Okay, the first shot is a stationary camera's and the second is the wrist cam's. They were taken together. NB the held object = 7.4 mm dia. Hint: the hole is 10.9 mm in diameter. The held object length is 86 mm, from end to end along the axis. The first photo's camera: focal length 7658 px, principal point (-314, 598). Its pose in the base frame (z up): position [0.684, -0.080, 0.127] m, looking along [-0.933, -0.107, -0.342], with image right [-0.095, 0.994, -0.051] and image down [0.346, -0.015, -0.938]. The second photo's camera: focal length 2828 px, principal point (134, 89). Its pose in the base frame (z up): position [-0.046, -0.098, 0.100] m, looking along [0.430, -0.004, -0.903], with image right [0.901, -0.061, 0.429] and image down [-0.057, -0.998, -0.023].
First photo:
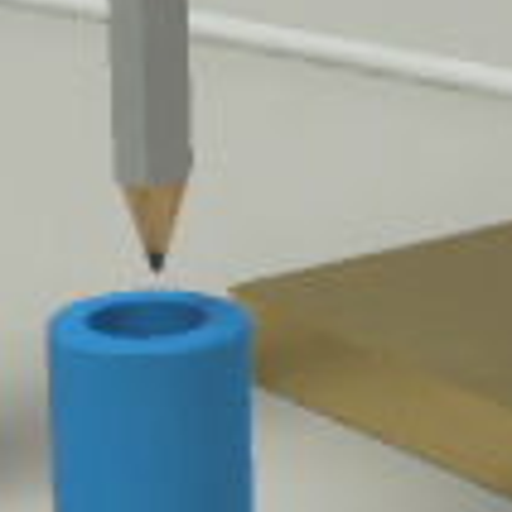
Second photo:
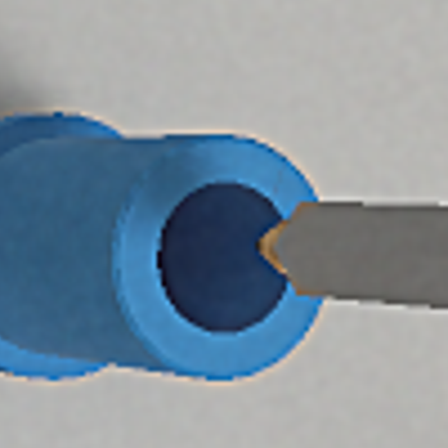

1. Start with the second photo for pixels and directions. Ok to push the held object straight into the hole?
Yes. It's lined up and straight, so slide it straight in.
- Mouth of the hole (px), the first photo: (146, 319)
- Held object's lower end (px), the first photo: (156, 271)
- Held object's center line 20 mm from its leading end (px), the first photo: (149, 52)
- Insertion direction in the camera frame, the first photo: [0.05, 0.94, 0.34]
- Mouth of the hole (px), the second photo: (225, 257)
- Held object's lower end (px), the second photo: (260, 244)
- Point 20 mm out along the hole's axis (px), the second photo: (366, 267)
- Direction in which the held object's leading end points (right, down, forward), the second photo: [-0.43, 0.02, 0.90]
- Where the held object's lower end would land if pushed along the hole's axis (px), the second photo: (230, 243)
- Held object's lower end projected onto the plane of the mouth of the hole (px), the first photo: (158, 320)
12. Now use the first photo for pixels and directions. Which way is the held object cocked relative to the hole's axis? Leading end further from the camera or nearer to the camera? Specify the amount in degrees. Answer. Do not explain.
0°
